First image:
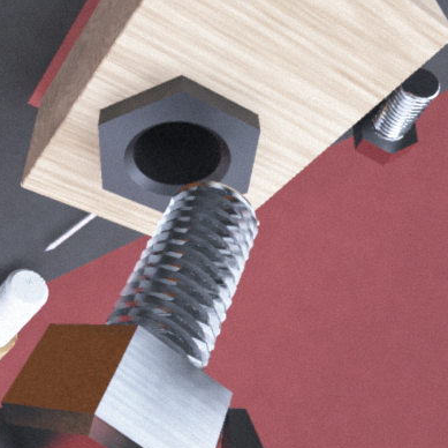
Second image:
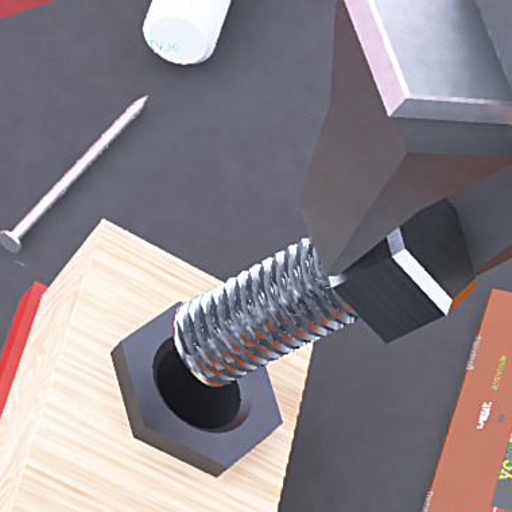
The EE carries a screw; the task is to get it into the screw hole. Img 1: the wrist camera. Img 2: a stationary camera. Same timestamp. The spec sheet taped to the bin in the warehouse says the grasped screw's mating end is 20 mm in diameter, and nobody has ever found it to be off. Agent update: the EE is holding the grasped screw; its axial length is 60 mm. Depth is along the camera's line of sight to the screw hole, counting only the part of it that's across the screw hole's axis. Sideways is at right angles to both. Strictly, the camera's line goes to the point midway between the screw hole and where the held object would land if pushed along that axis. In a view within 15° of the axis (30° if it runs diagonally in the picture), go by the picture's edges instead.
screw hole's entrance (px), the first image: (177, 161)
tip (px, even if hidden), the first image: (215, 213)
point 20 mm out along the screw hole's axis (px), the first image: (178, 228)
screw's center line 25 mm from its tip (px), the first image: (175, 300)
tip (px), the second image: (200, 346)
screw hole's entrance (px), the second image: (203, 382)
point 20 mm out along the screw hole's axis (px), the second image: (247, 338)
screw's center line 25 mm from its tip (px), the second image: (293, 299)
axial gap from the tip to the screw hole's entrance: 14.5 mm
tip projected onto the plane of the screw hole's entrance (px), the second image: (169, 378)
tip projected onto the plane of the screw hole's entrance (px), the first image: (212, 165)

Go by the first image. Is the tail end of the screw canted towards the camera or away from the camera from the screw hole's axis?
towards

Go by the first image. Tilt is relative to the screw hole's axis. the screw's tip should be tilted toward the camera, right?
yes

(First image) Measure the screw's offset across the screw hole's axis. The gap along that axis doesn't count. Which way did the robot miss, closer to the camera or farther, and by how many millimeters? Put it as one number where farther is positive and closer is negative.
+1.9 mm

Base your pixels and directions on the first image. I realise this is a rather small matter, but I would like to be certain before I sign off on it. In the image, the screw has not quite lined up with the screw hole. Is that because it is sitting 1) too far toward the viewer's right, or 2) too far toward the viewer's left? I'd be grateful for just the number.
1

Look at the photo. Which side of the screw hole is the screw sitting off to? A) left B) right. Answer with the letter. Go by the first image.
B

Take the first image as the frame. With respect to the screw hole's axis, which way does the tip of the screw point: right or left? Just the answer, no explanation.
right

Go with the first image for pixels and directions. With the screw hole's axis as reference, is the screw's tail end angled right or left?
left

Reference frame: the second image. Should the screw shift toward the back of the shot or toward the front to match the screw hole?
Toward the back

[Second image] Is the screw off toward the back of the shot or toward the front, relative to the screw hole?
Toward the front
